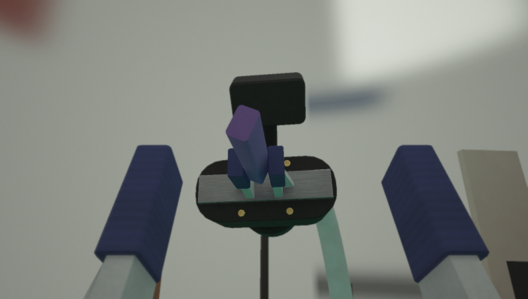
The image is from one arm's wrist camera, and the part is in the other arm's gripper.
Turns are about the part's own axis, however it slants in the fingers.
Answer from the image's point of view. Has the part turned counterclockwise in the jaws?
No

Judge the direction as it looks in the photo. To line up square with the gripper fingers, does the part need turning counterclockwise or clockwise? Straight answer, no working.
Counterclockwise

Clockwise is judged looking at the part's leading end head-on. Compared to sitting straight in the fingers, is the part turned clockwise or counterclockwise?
Clockwise
